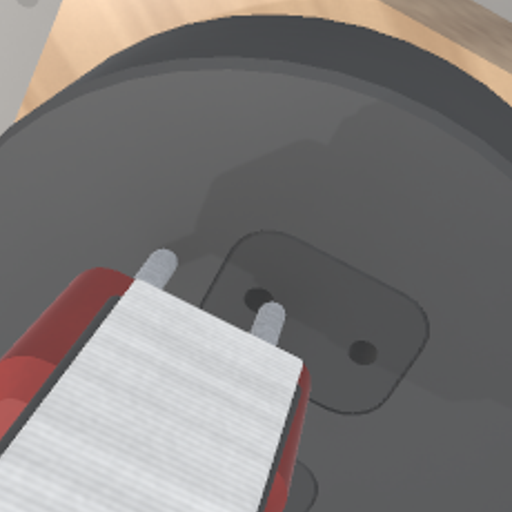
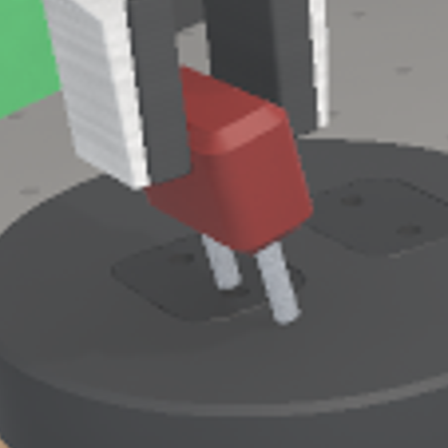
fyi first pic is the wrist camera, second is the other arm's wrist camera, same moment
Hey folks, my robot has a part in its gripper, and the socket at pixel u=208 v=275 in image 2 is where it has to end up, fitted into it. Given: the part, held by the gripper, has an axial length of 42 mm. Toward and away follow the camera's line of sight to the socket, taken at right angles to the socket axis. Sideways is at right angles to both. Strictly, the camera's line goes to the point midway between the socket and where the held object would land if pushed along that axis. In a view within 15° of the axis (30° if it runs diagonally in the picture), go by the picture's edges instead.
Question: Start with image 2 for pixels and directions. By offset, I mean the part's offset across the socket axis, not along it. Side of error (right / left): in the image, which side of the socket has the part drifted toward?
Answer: Right
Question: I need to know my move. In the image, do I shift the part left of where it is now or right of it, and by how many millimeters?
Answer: Left of it, 9 mm
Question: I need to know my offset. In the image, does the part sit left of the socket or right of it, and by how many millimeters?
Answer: Right of it, 9 mm
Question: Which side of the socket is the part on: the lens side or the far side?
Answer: the lens side
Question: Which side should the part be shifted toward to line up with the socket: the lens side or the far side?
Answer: the far side
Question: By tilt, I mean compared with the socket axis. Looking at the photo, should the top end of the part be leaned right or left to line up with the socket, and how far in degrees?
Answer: Right, 11°
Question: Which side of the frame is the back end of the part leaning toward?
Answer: Left
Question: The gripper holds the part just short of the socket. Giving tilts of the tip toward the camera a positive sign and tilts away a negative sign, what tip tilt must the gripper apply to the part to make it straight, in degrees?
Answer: +5°
